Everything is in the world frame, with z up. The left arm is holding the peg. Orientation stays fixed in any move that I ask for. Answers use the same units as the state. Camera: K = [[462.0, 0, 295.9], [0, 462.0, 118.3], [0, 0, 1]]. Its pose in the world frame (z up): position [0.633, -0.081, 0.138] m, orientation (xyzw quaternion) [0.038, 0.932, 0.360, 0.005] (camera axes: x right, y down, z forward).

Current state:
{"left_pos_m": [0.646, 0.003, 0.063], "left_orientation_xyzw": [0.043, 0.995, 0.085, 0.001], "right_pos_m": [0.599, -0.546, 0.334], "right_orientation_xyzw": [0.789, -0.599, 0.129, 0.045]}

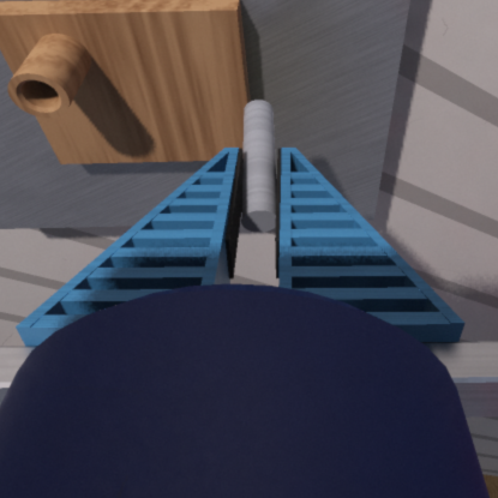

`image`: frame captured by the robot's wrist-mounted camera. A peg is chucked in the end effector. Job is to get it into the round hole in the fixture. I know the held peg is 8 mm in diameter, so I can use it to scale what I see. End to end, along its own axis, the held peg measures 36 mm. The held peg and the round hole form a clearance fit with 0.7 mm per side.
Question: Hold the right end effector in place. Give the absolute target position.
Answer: [0.599, -0.546, 0.334]
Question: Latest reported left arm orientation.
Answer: [0.043, 0.995, 0.085, 0.001]
